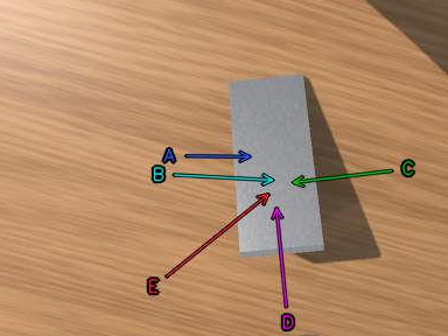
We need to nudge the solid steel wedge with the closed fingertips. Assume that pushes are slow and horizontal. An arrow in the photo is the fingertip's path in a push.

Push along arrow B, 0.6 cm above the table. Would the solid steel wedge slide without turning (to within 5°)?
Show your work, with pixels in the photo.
The push goes from (174, 174) to (272, 180).
In the photo, it goes mostly right.
The center of mass is at (275, 180).
The push's line passes through the center of mass.
Pushing right, through the center of mass, slides it with almost no turn.
Answer: Yes
